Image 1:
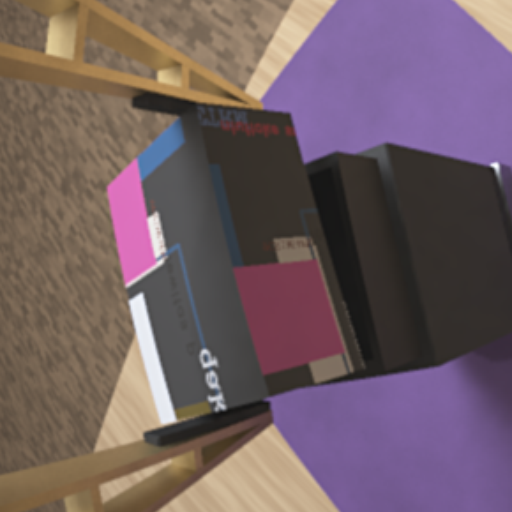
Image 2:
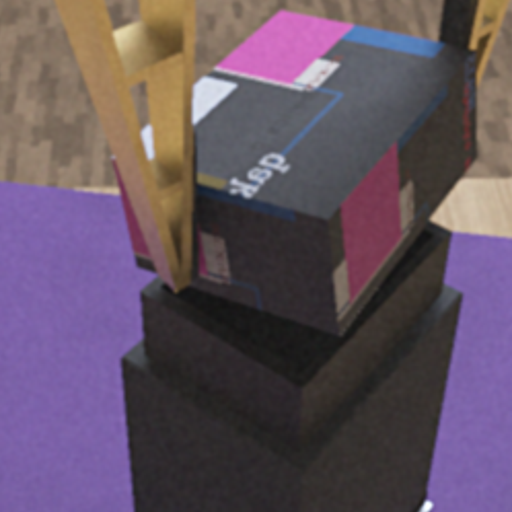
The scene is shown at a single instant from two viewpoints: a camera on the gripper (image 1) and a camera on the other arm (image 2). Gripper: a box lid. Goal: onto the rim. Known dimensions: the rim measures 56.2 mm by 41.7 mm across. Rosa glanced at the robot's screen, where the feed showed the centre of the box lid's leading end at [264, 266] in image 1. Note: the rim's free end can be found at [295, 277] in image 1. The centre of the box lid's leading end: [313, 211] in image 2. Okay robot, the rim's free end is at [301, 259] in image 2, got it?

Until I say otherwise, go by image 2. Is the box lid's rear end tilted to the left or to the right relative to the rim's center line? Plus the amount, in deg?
left, 8°
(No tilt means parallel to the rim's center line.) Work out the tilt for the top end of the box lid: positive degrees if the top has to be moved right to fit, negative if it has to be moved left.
+8°
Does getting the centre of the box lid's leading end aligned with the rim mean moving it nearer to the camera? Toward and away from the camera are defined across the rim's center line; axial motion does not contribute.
yes
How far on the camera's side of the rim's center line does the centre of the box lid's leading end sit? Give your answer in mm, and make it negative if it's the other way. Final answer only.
-2.7
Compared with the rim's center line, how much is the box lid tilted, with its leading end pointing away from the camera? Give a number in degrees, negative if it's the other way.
-5
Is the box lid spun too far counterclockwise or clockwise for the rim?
Counterclockwise
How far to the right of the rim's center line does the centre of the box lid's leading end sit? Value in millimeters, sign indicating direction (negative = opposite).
2.0
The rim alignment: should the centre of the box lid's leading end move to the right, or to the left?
left
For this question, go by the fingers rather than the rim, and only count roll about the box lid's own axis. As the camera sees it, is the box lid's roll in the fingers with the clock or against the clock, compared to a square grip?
against the clock
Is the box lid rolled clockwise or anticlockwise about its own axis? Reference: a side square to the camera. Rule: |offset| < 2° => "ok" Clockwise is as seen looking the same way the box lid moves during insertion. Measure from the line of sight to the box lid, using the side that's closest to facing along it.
clockwise
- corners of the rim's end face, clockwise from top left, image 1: [223, 195], [336, 151], [385, 371], [263, 389]
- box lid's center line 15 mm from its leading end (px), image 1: [215, 272]
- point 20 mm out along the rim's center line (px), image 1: [243, 282]
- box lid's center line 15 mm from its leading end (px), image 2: [307, 153]
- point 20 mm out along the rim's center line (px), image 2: [305, 190]
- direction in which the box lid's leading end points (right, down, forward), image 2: [0.09, 0.81, 0.58]
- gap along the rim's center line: 11.6 mm
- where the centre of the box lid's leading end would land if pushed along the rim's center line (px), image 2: [311, 251]
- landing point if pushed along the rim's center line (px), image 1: [293, 264]
